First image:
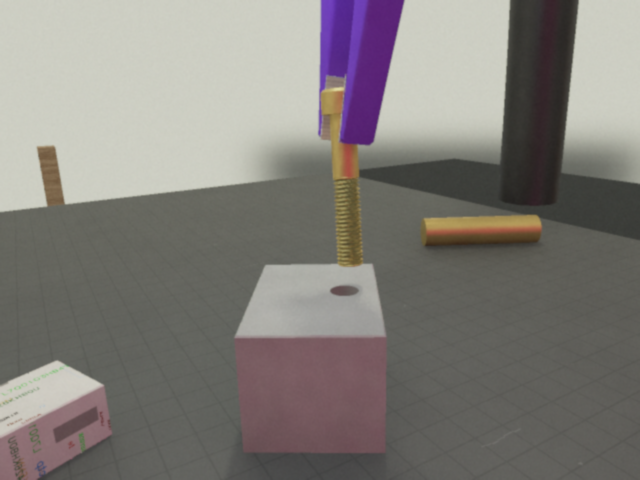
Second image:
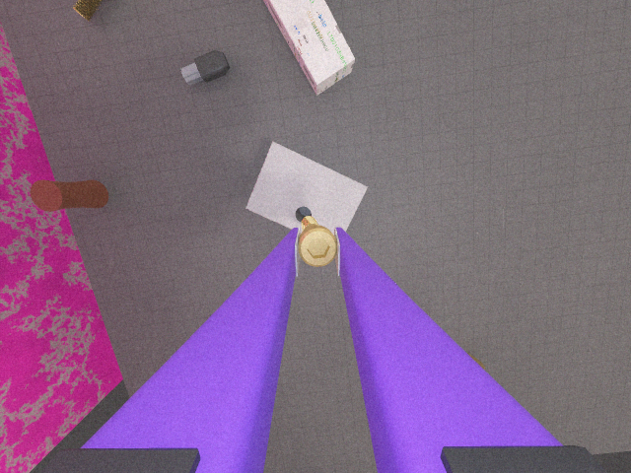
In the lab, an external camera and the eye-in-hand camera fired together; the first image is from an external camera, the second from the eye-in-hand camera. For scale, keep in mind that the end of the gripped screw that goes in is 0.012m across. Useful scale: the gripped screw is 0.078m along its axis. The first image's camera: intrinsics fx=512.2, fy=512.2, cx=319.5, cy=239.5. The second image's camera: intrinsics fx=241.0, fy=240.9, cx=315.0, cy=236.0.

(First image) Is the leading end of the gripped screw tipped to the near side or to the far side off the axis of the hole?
Near side
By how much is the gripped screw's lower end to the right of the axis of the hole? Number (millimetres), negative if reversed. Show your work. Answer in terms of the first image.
Leading end at (350, 264), hole at (344, 290)
Gap along the axis ≈ 10.4 mm
Pushed straight in, it lands at (350, 285)
Its miss has a component of 6.4 px right
Scale that way ≈ 2.17 px/mm
Offset = 6.4 / 2.17 = 2.9 mm
=> 2.9
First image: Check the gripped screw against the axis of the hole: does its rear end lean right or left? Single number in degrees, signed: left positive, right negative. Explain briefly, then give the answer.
Leading end at (350, 264)
50 mm back along its center line: (344, 154)
If it were straight, that would be at (349, 155)
The difference has a component of 4.4 px left
At about 2.29 px/mm, that's 4.4 / 2.29 = 1.9 mm
Its rear end leans asin(1.9 / 50) = 2° that way, so its leading end points right
=> 2
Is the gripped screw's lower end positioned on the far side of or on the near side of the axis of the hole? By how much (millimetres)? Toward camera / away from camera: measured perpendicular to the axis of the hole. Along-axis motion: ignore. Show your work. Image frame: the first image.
Leading end at (350, 264), hole at (344, 290)
Gap along the axis ≈ 10.4 mm
Pushed straight in, it lands at (350, 285)
Its miss has a component of 5.3 px to the far side
Scale that way ≈ 0.8 px/mm
Offset = 5.3 / 0.8 = 6.6 mm
=> Far side, 6.6 mm
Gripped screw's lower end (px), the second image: (308, 223)
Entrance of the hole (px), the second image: (303, 214)
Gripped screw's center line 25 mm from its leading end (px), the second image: (310, 228)
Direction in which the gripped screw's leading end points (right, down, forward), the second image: [-0.08, -0.20, 0.98]
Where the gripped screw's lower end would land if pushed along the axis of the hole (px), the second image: (309, 221)
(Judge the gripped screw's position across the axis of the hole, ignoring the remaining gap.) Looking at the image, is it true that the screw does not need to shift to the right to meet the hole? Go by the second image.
Yes
